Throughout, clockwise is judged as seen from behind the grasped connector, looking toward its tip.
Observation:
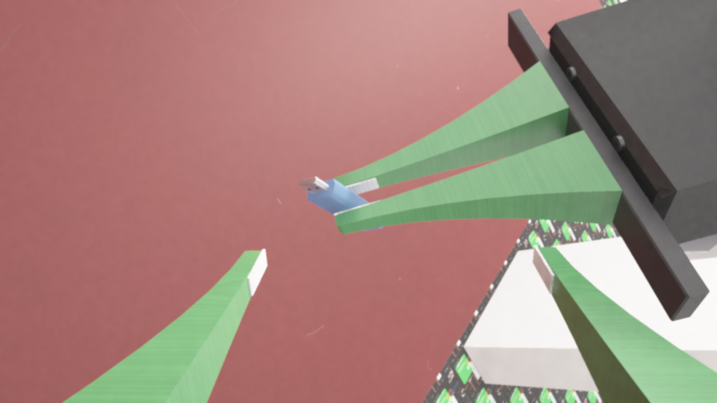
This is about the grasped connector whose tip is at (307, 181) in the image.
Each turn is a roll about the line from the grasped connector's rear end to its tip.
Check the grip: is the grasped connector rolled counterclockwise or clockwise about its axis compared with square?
Counterclockwise
